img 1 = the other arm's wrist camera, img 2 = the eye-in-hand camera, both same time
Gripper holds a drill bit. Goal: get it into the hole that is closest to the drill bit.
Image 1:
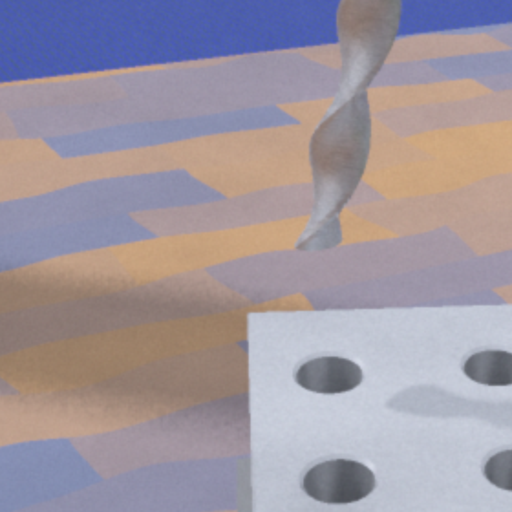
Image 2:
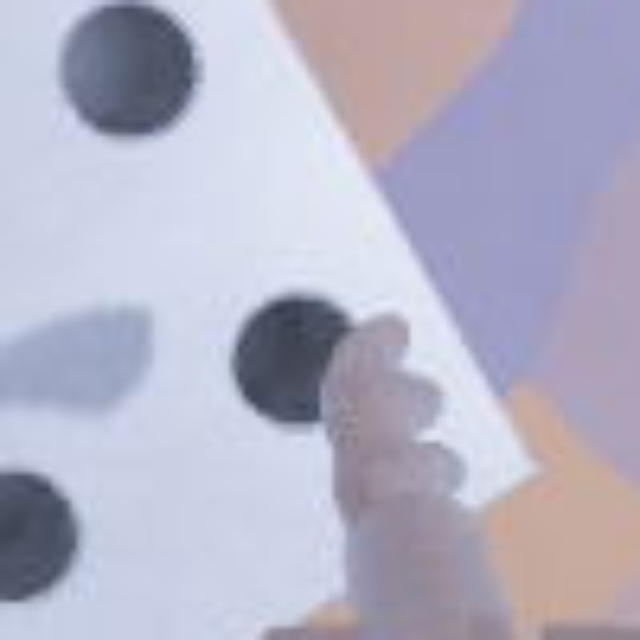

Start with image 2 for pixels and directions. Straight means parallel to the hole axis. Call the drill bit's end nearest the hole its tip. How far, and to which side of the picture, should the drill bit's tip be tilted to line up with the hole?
10° to the left
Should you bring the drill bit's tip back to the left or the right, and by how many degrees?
The left, 10°
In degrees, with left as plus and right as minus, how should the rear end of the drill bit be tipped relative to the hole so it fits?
-10°
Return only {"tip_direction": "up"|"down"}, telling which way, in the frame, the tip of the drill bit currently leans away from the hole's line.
{"tip_direction": "up"}
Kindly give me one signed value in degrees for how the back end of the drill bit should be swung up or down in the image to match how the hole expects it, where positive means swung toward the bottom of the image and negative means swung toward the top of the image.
-5°
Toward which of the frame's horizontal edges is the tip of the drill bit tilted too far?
Toward the top edge
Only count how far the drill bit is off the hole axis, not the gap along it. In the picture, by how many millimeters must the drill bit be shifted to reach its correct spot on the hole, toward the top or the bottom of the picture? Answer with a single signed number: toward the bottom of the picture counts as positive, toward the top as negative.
+2.5 mm
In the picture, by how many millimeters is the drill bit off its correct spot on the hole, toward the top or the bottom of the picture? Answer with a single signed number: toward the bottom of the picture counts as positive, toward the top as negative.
-2.5 mm
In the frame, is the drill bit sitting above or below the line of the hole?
Above
